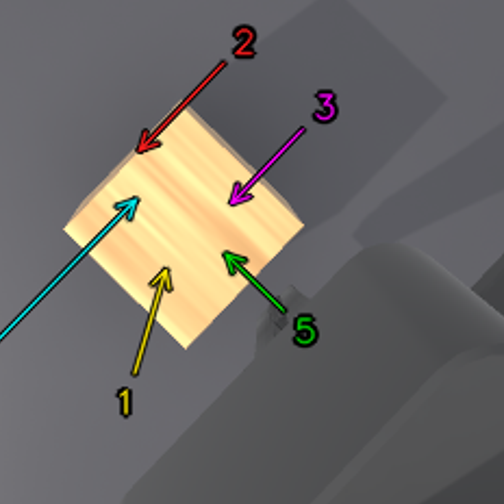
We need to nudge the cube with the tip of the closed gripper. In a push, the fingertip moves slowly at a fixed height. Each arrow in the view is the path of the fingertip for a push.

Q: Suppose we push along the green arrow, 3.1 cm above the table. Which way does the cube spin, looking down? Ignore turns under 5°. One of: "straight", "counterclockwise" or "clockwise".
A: straight
